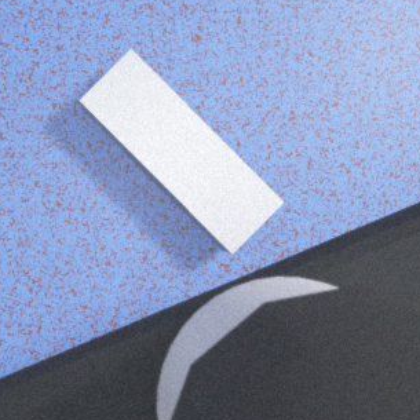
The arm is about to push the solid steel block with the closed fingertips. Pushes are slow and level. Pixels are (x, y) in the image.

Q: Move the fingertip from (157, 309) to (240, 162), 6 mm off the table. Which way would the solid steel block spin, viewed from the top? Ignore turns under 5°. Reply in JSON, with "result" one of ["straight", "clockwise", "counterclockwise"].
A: {"result": "counterclockwise"}
